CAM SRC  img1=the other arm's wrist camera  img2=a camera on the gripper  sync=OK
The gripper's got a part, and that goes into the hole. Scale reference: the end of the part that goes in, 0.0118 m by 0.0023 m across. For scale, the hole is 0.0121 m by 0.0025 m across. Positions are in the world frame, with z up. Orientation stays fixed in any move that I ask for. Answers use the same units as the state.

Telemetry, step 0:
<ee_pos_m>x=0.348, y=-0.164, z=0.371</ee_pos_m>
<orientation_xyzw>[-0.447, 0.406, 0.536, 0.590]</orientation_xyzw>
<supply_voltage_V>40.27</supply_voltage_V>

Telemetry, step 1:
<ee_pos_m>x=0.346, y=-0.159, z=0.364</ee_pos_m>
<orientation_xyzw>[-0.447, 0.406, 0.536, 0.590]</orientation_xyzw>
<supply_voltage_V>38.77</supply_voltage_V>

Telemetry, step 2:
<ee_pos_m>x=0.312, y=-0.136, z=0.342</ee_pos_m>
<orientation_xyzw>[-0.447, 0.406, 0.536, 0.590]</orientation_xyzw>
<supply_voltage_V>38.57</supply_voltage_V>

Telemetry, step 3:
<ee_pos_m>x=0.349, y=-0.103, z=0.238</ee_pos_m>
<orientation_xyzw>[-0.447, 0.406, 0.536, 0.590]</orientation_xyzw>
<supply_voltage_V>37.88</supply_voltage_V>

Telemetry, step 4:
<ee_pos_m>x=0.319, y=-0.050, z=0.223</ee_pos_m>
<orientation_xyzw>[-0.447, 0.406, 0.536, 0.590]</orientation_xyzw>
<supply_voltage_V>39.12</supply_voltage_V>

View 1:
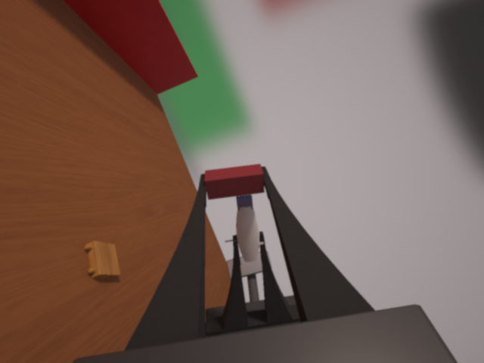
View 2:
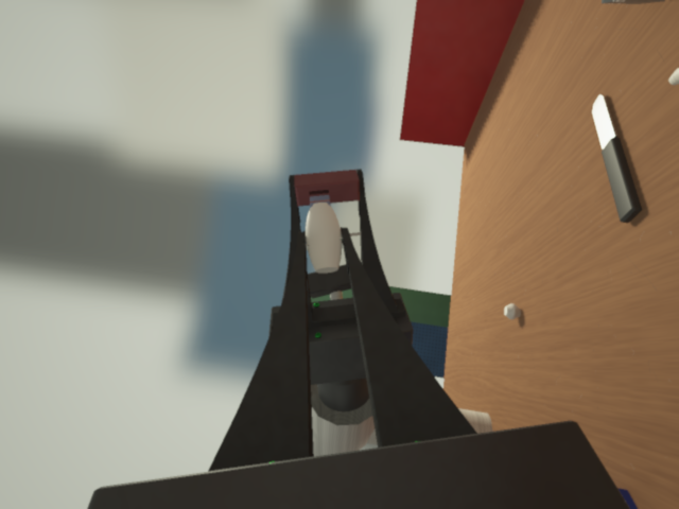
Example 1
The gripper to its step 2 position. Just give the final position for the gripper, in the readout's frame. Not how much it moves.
x=0.312, y=-0.136, z=0.342
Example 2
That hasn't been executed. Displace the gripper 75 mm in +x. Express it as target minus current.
x=0.075, y=0.000, z=0.000
